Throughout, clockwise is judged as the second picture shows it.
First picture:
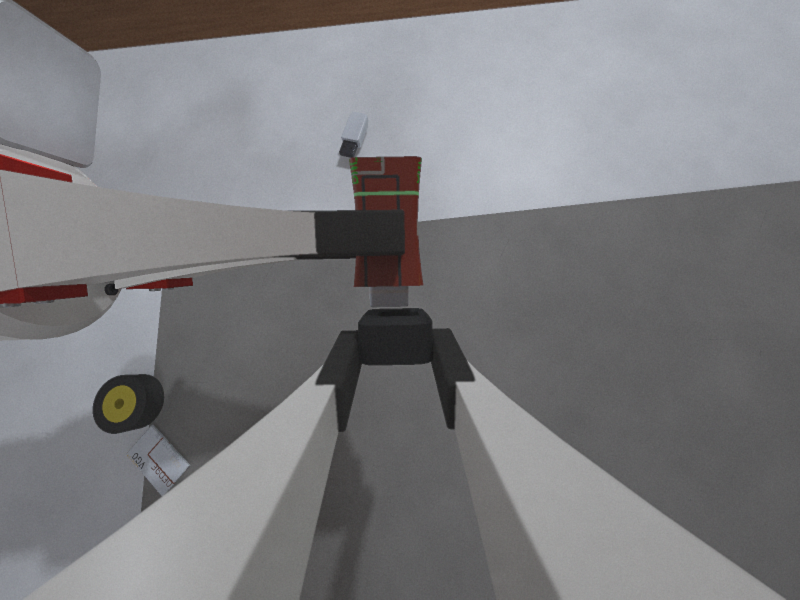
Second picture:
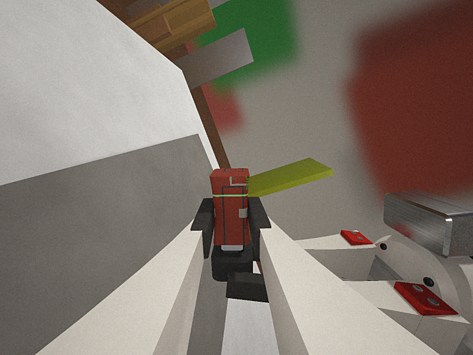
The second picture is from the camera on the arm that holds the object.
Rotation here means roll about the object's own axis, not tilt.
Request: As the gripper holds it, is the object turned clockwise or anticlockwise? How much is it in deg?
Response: 3 degrees clockwise
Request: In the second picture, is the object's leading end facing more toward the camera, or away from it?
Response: away
